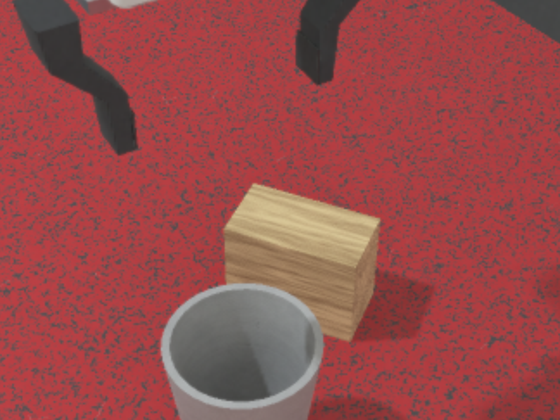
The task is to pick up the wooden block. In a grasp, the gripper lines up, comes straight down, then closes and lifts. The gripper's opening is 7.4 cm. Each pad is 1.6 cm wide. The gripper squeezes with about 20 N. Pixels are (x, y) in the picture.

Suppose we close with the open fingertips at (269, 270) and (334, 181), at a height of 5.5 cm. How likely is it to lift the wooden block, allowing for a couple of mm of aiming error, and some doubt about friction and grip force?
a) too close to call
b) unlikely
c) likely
a
